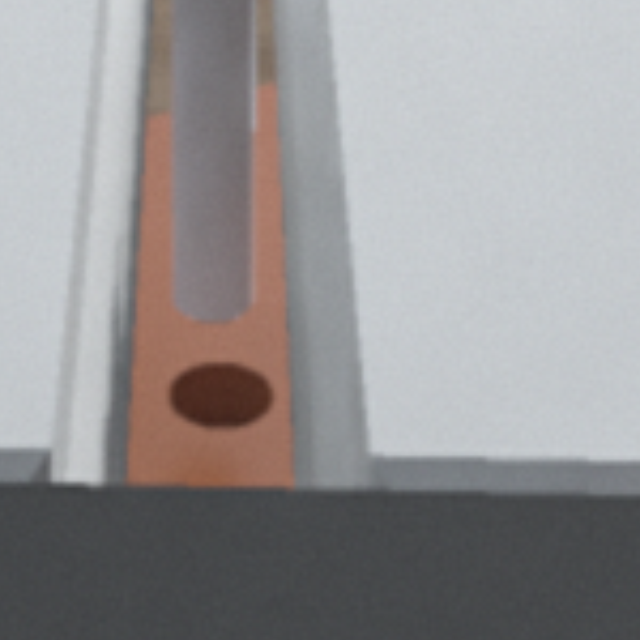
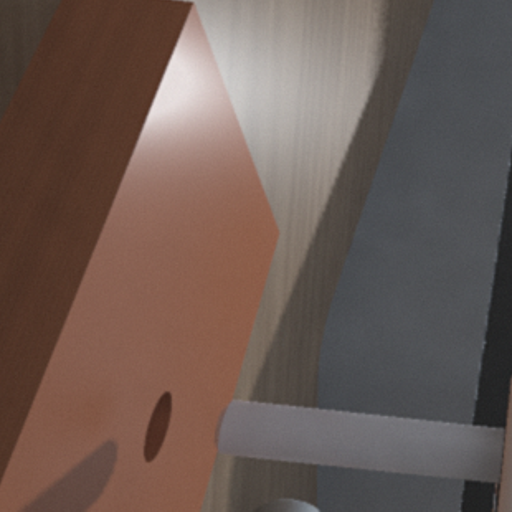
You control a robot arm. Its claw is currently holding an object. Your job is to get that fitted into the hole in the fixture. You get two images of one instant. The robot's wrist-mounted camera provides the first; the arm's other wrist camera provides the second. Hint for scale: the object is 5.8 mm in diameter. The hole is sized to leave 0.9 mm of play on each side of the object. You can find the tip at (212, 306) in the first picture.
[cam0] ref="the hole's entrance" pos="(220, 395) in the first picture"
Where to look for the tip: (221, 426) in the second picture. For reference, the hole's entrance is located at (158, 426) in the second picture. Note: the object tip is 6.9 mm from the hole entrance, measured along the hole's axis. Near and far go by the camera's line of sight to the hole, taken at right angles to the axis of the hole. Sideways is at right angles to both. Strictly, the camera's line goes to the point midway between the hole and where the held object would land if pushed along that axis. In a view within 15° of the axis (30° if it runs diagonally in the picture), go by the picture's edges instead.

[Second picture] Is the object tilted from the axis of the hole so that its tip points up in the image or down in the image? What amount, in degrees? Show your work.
Tip at (221, 426)
30 mm back along its center line: (482, 453)
If it were straight, that would be at (482, 453)
The difference has a component of 0.0 px down in the image
At about 9.4 px/mm, that's 0.0 / 9.4 = 0.0 mm
Its back end leans asin(0.0 / 30) = 0° that way
Answer: 0 degrees
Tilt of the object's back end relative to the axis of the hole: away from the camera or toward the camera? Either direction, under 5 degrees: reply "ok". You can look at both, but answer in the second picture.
ok
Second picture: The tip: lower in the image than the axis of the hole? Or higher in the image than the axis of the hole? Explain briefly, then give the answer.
Tip at (221, 426), hole at (158, 426)
Gap along the axis ≈ 6.9 mm
Pushed straight in, it lands at (159, 419)
Its miss has a component of 7.1 px up in the image
Scale that way ≈ 9.8 px/mm
Offset = 7.1 / 9.8 = 0.7 mm
Answer: higher
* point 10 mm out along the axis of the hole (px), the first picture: (221, 271)
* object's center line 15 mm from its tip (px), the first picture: (213, 115)
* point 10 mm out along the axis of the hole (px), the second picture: (247, 435)
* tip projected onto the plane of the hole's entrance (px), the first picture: (212, 391)
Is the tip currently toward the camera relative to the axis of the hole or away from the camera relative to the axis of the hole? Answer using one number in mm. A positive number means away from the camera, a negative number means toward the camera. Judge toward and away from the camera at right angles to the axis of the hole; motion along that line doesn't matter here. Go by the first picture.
+0.4
